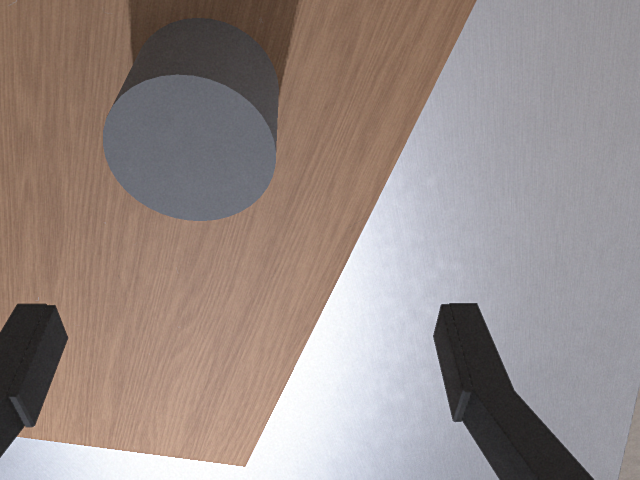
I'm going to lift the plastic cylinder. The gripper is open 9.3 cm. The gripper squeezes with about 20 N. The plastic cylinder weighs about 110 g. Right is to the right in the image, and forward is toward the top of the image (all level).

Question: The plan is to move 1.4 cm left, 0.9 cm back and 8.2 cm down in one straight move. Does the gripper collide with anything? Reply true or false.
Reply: false

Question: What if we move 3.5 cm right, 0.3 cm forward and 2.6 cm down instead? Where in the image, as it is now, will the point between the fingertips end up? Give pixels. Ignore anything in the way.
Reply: (381, 240)

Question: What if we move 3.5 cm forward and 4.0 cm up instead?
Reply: (221, 366)

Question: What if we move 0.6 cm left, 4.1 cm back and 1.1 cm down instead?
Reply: (245, 380)

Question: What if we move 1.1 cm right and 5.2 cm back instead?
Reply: (301, 431)

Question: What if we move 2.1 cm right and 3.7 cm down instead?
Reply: (330, 224)
